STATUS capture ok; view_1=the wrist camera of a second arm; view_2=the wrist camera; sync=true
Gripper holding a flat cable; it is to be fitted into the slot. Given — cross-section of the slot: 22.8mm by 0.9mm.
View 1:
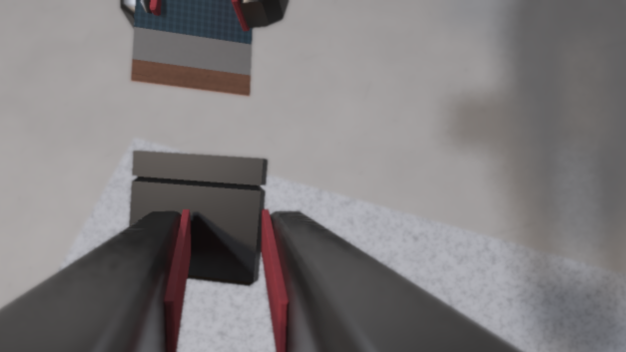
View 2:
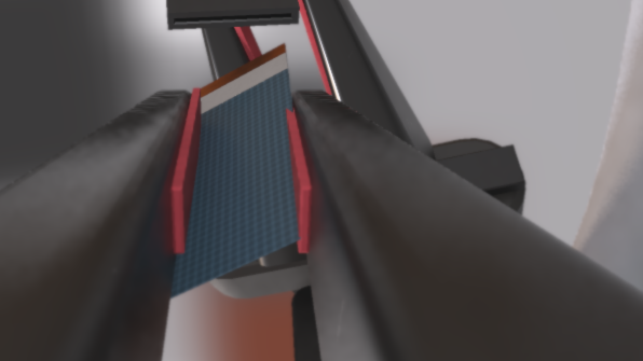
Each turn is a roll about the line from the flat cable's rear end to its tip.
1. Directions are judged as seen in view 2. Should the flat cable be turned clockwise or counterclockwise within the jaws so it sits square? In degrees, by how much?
31° clockwise
